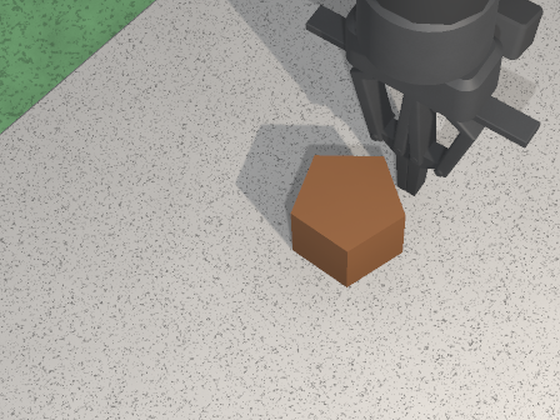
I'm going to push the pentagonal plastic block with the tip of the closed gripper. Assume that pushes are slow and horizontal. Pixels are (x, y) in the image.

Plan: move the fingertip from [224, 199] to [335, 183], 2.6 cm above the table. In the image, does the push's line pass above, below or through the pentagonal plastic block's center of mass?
Above it

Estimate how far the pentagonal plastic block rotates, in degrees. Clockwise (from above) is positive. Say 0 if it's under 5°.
28
